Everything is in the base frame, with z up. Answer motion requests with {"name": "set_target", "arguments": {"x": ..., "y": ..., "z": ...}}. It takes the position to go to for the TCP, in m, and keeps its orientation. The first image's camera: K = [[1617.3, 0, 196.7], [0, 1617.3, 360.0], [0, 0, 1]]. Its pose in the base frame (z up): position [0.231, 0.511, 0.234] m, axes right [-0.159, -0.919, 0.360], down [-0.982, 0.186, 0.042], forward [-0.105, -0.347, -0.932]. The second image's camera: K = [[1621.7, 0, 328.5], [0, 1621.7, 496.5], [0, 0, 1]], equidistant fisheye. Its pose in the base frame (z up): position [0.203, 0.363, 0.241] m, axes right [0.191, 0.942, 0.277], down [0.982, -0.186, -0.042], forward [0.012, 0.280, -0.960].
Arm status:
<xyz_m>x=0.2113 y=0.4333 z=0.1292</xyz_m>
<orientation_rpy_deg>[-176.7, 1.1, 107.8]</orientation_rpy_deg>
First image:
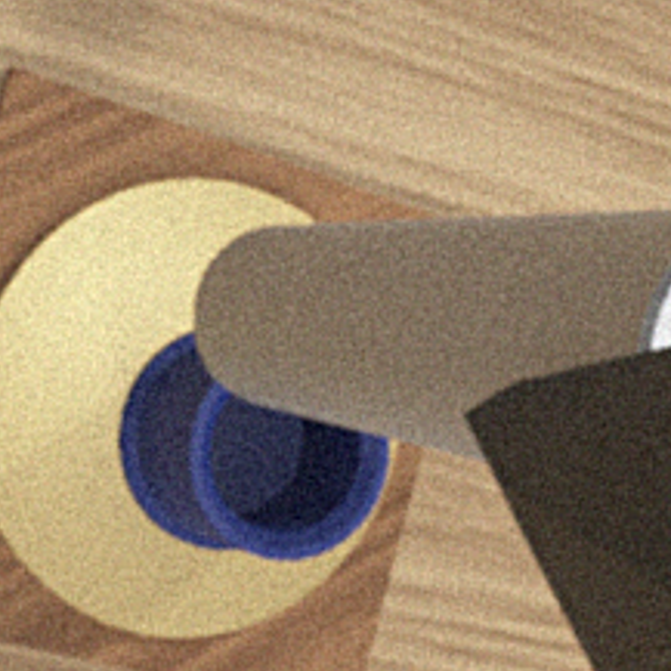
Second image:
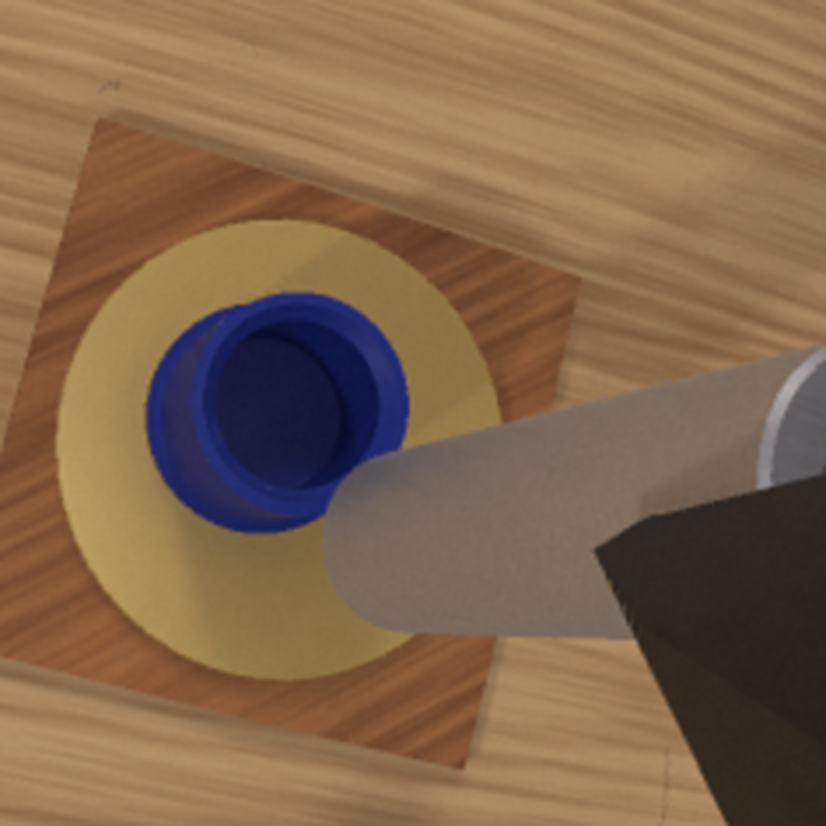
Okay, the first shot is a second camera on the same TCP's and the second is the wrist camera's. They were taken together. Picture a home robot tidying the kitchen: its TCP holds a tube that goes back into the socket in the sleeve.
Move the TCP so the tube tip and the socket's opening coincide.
{"name": "set_target", "arguments": {"x": 0.1909, "y": 0.4276, "z": 0.1136}}
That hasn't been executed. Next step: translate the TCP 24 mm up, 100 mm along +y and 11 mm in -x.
{"name": "set_target", "arguments": {"x": 0.2003, "y": 0.5333, "z": 0.1532}}
